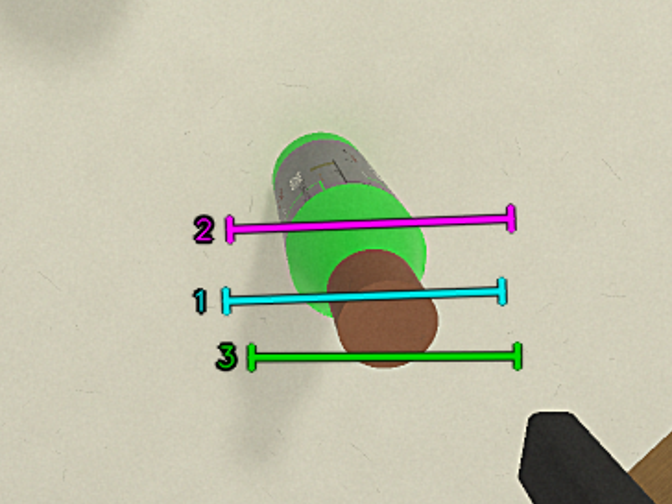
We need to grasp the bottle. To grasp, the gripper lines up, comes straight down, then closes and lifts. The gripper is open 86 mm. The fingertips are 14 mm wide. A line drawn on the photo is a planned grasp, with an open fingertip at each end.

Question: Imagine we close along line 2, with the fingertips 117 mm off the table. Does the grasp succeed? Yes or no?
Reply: No
